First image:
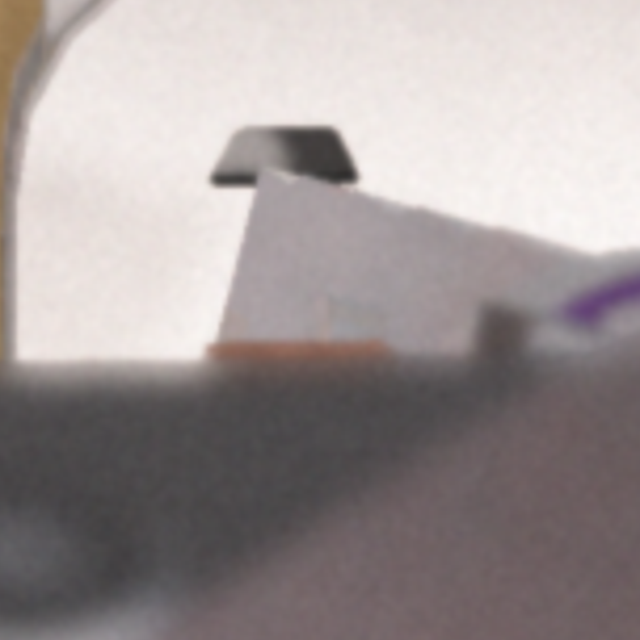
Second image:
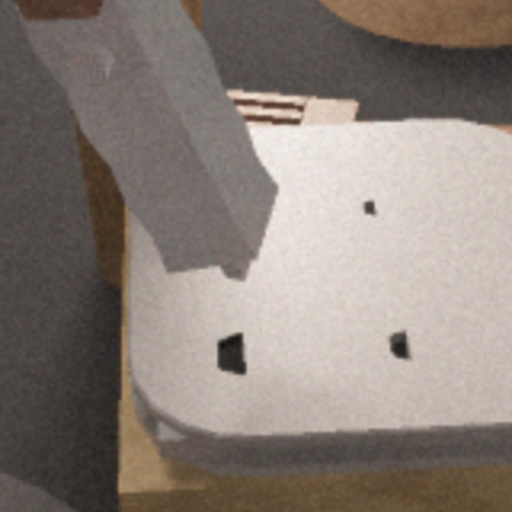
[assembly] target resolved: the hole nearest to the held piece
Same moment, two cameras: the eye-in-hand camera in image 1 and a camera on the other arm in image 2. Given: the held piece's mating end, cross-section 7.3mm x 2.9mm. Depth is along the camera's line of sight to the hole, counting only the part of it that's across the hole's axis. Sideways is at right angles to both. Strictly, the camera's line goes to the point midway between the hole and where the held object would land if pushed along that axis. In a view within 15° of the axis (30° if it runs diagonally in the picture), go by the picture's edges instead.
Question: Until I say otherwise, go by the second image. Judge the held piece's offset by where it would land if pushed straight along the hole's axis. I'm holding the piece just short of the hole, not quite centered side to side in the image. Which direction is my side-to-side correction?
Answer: Leftward.
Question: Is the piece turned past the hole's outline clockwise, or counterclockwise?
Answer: clockwise
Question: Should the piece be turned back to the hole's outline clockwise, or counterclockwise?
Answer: counterclockwise
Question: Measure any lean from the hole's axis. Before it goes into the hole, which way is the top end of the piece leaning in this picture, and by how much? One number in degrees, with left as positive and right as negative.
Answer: 22°
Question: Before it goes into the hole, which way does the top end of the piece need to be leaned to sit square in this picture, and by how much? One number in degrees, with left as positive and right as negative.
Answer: -22°
